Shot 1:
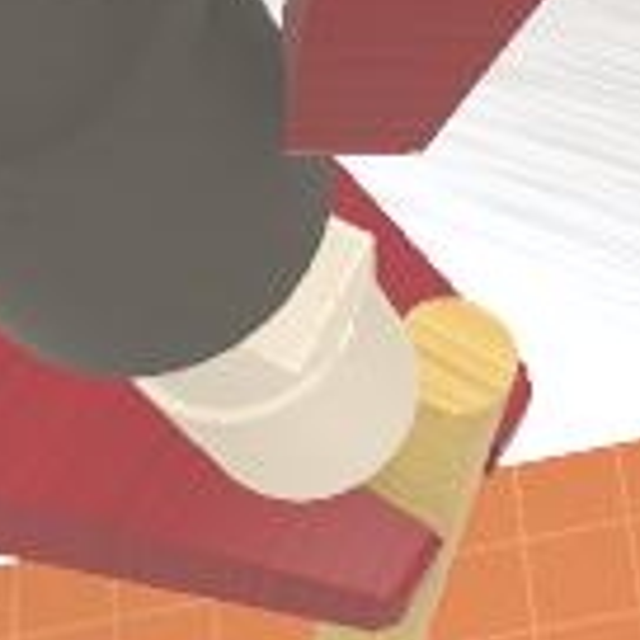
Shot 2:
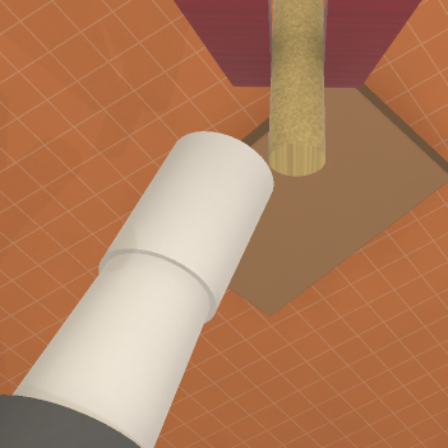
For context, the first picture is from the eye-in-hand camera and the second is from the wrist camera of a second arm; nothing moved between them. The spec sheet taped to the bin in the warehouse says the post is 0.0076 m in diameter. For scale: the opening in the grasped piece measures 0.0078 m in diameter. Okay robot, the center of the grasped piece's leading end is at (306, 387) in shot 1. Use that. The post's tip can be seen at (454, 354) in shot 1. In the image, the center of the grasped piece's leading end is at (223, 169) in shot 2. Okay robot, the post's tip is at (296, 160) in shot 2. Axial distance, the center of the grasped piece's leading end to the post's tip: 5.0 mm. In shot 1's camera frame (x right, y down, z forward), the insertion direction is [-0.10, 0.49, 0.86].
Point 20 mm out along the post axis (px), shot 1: (504, 187)
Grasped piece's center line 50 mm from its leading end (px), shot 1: (48, 74)
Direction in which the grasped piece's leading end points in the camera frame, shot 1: [0.20, 0.32, 0.93]
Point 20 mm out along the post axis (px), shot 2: (295, 301)
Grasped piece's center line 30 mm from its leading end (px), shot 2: (101, 390)
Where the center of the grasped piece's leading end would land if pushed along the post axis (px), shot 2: (226, 136)
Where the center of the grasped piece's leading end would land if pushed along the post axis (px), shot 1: (298, 425)
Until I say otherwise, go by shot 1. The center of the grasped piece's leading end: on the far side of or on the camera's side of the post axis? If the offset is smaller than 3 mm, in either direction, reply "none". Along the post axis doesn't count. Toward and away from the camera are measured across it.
Camera's side
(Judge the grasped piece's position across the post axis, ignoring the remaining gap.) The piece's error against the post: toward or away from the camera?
Toward
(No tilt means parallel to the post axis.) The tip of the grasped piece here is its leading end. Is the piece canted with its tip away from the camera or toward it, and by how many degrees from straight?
Tip away from the camera, 15°
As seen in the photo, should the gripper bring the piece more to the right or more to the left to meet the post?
It should bring it more to the right.
